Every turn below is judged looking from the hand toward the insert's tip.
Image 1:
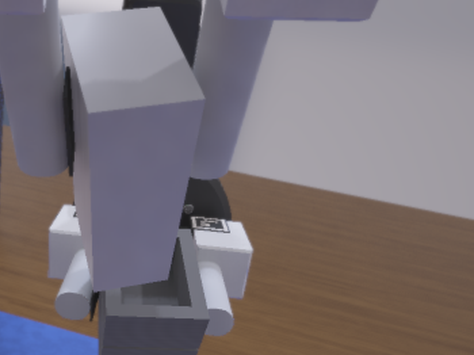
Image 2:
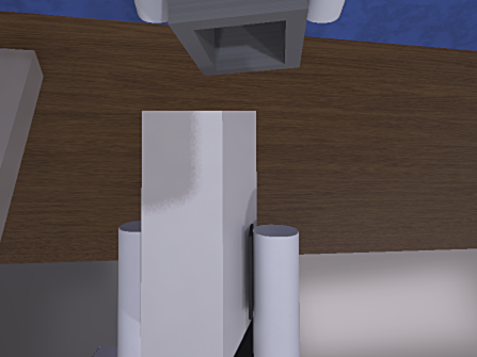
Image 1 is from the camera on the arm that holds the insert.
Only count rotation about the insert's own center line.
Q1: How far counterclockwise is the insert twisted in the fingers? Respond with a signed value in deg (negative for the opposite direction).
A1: 12.0
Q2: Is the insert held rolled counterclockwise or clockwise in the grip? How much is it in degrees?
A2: Counterclockwise, 12.0°
